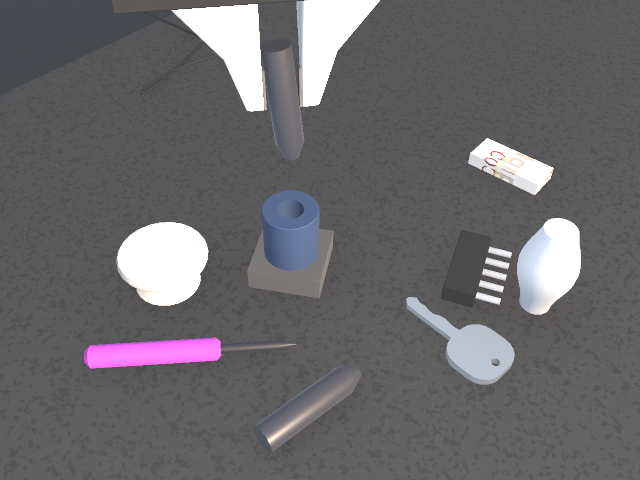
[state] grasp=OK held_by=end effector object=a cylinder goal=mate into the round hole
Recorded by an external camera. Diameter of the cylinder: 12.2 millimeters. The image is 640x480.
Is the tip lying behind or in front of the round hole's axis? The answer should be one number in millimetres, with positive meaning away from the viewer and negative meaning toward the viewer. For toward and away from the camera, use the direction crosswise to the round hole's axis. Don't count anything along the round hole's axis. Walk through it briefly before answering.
Tip at [292, 156], round hole at [290, 209]
Gap along the axis ≈ 30.5 mm
Pushed straight in, it lands at [293, 208]
Its miss has a component of 0.4 px away from the viewer
Scale that way ≈ 1.48 px/mm
Offset = 0.4 / 1.48 = 0.3 mm
=> 0.3

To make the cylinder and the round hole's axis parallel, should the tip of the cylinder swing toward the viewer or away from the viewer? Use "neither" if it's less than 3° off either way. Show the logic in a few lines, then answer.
Tip at [292, 156]
50 mm back along its center line: [275, 45]
If it were straight, that would be at [289, 51]
The difference has a component of 7.9 px away from the viewer
At about 1.36 px/mm, that's 7.9 / 1.36 = 5.8 mm
Its back end leans asin(5.8 / 50) = 7° that way, so its tip points toward the viewer
=> away

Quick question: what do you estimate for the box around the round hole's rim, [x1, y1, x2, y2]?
[276, 199, 304, 218]

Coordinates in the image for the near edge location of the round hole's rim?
[290, 218]

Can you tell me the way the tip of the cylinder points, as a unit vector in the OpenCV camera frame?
[0.11, 0.77, 0.63]
